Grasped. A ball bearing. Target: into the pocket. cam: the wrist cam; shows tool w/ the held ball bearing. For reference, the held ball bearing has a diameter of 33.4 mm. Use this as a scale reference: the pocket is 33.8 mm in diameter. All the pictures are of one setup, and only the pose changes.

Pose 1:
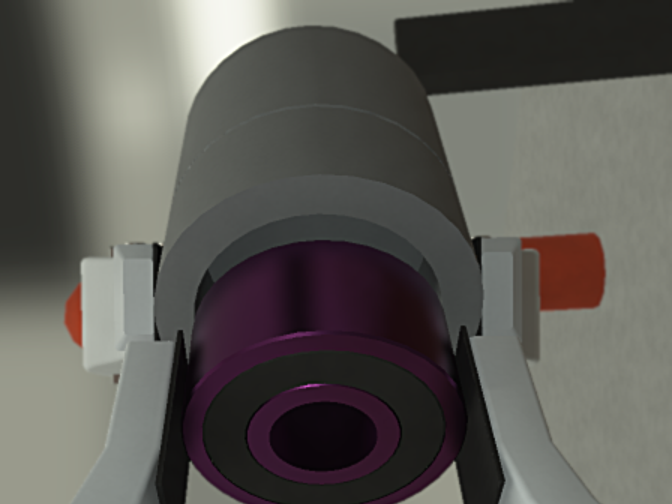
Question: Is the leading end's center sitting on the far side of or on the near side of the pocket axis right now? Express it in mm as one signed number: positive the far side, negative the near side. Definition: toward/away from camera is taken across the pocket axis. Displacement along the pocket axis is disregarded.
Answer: 0.0
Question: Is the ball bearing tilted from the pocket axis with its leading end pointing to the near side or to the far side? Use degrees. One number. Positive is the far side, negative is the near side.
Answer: 0

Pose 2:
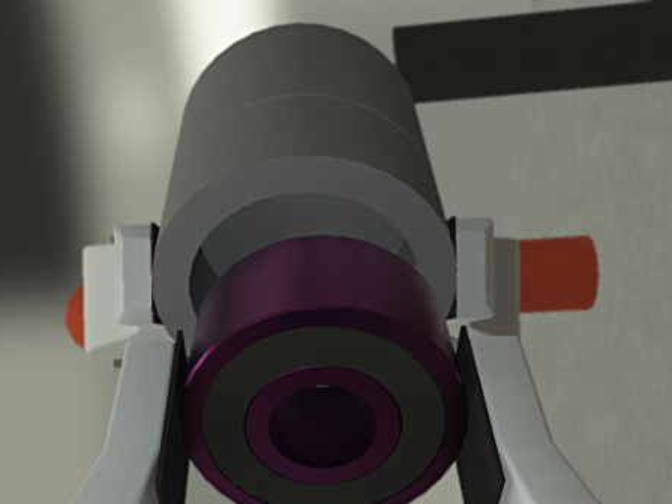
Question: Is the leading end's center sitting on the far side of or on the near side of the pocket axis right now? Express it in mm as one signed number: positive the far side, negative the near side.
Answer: -1.5
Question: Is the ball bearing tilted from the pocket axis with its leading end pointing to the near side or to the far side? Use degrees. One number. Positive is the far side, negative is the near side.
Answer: 8

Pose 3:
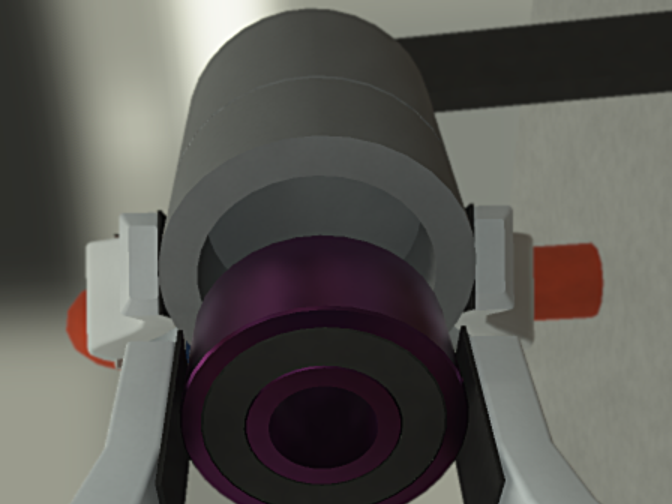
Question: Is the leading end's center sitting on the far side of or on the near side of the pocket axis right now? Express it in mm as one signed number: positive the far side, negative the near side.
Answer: 2.2
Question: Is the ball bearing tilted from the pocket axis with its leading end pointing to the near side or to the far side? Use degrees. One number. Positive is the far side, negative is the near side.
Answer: 7

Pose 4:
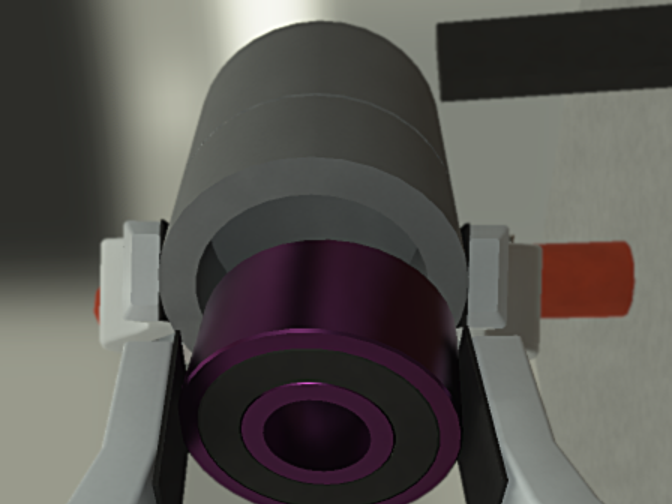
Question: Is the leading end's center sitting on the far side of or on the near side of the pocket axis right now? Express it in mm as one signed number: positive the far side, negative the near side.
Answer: -1.8
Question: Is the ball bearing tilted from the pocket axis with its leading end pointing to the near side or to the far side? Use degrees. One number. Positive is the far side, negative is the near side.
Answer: 0

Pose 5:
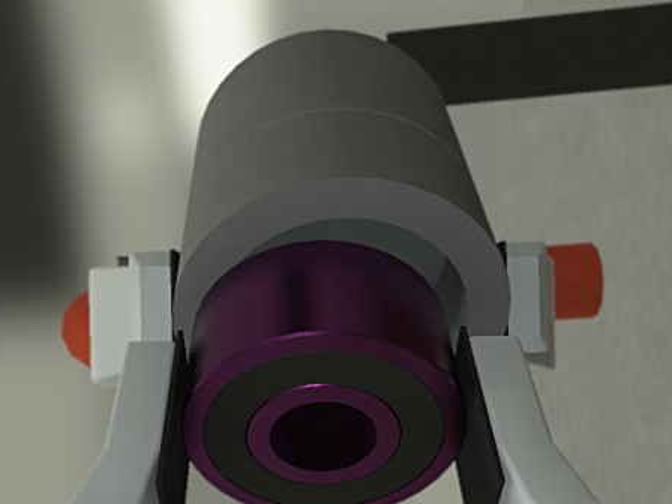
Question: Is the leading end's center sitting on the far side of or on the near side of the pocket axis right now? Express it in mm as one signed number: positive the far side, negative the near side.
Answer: 0.7
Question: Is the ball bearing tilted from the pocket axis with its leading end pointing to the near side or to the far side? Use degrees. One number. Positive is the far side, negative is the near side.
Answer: -1

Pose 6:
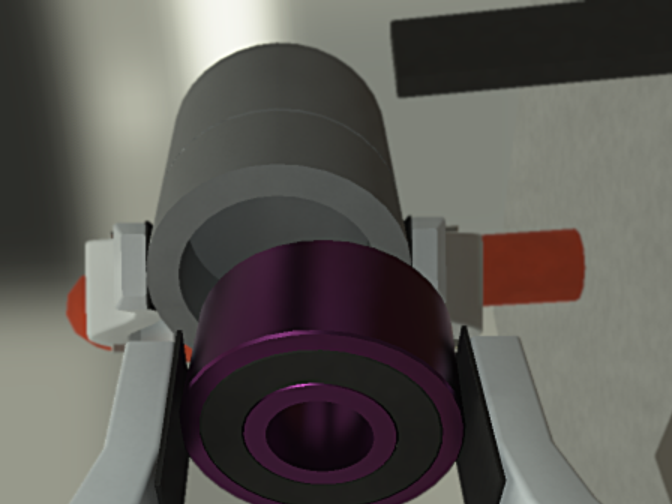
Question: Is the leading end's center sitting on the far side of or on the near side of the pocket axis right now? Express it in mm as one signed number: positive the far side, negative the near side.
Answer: -11.7

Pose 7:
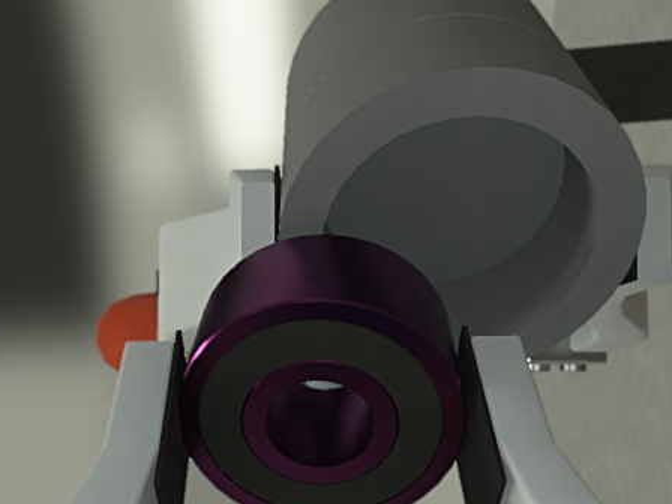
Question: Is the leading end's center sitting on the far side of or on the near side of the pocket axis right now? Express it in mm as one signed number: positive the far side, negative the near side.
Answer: 10.3
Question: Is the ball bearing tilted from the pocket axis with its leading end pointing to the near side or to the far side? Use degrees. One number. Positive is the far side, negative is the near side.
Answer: 8

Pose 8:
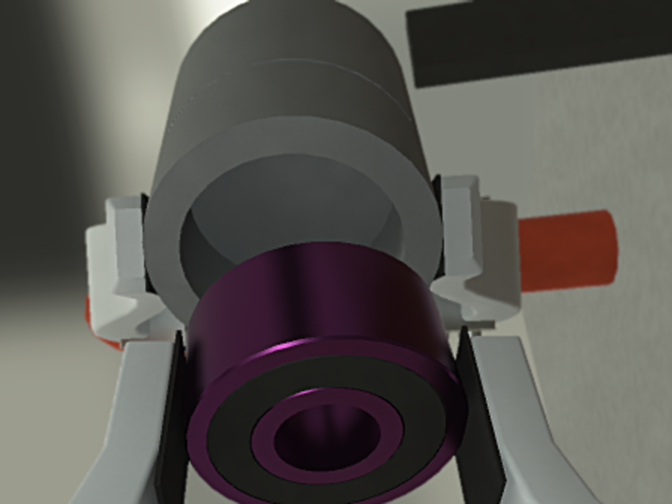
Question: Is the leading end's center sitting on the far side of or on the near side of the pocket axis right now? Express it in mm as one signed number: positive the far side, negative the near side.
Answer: 0.2
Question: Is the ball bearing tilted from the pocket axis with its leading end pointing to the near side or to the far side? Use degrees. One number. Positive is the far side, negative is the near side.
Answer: -2
